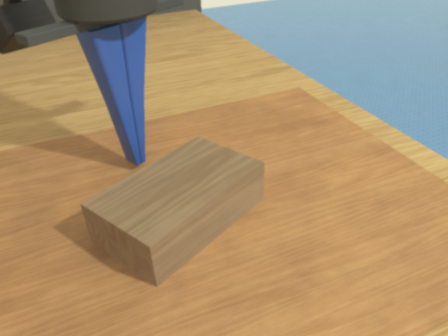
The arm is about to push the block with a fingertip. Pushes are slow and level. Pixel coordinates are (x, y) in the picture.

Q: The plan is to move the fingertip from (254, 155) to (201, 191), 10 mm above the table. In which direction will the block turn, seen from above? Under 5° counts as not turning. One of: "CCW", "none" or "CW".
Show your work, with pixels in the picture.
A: In the picture, it goes mostly left.
The center of mass is at (180, 201). Projected to the push's height, it's at (181, 208).
The push's line passes through the center of mass.
Pushing left, through the center of mass, slides it with almost no turn.
Answer: none
